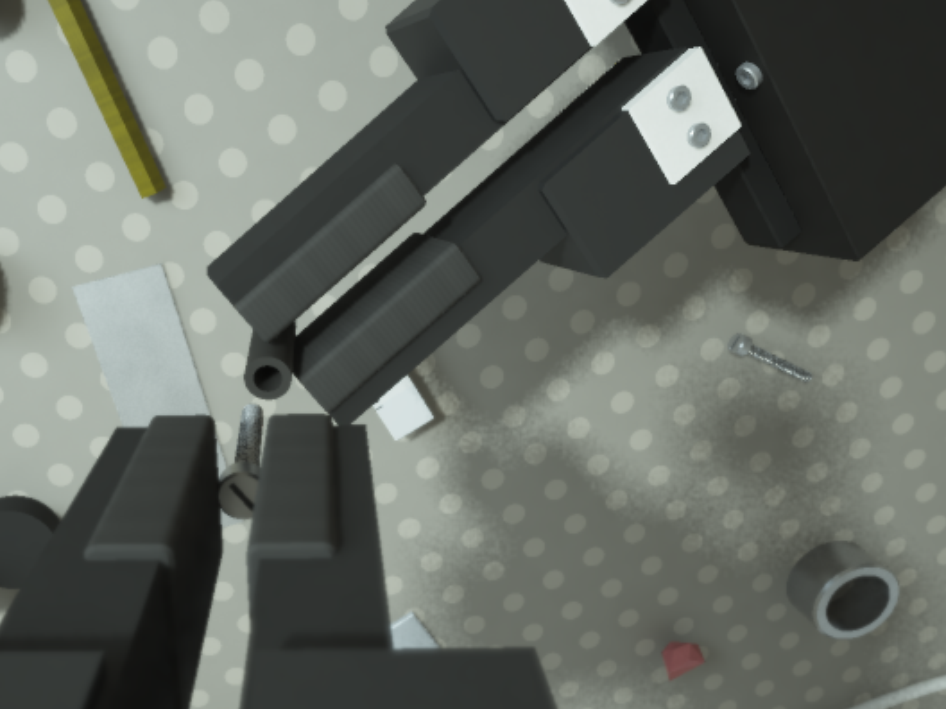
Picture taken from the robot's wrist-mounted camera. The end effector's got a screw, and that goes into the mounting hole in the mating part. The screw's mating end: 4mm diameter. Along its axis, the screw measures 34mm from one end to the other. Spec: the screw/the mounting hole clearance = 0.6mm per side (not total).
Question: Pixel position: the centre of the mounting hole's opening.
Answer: (267, 378)
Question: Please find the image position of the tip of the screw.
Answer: (252, 413)
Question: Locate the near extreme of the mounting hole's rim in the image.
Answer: (269, 365)
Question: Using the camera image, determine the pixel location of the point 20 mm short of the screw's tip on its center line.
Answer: (247, 458)
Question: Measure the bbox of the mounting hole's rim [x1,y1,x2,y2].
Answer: [253, 365, 282, 391]
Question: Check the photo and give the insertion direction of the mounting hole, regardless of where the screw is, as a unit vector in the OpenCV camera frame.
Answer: [0.01, -0.50, 0.87]
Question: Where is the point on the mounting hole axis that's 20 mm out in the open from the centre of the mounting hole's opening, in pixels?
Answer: (259, 434)
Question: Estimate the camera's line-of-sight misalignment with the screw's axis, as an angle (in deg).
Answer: 21
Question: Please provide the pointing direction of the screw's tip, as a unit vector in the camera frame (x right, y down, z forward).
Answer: [-0.03, -0.38, 0.92]
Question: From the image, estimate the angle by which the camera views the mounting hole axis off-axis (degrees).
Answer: 26
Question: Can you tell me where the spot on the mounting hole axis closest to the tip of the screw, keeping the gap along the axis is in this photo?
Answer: (266, 385)
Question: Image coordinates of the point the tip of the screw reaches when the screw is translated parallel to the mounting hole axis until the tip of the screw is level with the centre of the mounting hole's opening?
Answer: (254, 405)
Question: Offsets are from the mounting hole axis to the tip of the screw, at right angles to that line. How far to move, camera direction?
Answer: 6 mm toward the camera.
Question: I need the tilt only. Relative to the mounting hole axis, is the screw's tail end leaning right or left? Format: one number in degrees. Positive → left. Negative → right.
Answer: -1
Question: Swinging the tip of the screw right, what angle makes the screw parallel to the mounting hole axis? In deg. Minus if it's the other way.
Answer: 1
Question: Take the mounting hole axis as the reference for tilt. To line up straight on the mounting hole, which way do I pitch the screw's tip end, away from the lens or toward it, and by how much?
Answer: Toward the lens, 8°
